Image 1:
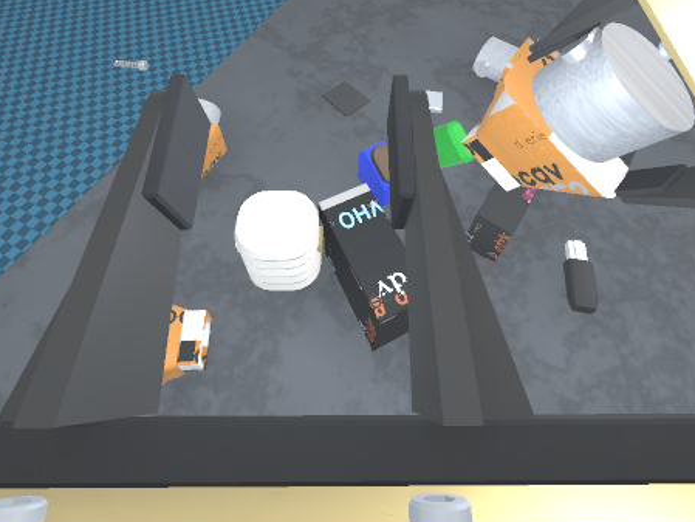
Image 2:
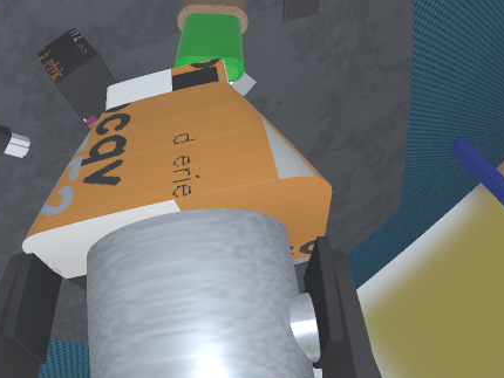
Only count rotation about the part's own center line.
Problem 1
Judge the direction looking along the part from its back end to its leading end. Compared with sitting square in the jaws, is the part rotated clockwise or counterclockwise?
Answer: counterclockwise
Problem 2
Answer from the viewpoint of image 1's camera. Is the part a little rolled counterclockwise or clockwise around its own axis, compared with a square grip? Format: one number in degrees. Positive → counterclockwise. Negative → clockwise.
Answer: +9
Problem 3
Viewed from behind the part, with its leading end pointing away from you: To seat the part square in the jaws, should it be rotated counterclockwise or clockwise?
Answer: clockwise
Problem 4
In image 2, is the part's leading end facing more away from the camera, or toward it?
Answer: away
